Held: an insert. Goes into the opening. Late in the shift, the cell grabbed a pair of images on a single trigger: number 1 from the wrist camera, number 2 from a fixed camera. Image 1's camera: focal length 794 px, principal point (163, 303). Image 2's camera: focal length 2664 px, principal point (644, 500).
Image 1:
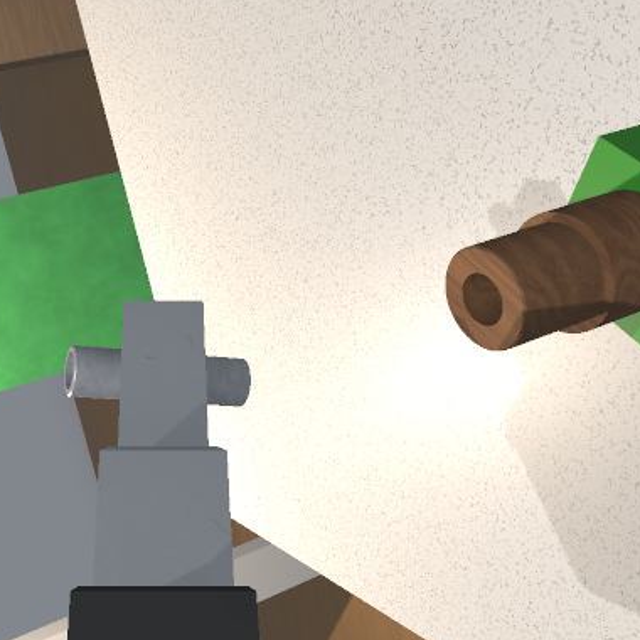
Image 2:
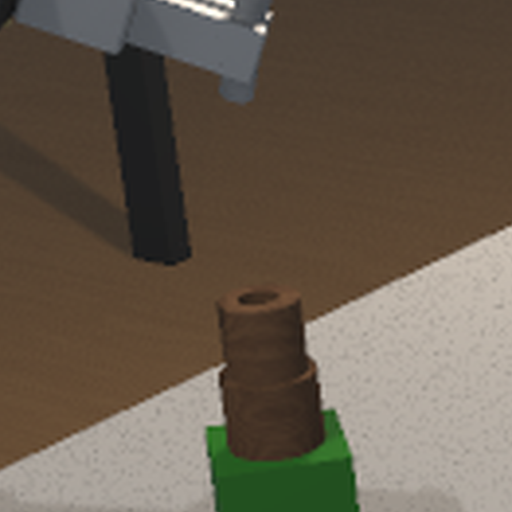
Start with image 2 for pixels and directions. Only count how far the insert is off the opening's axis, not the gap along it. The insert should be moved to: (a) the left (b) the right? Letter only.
a

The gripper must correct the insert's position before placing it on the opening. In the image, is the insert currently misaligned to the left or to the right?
To the right

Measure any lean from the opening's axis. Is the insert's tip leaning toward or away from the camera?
It's leaning away from the camera.

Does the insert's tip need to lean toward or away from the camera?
It needs to lean toward the camera.

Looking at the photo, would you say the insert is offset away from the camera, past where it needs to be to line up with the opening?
Yes

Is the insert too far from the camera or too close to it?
Too far from the camera, by 1.8 mm.

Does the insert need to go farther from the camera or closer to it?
Closer to the camera, by 1.8 mm.

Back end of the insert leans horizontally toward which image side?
Right

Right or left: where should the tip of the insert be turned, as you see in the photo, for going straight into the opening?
right
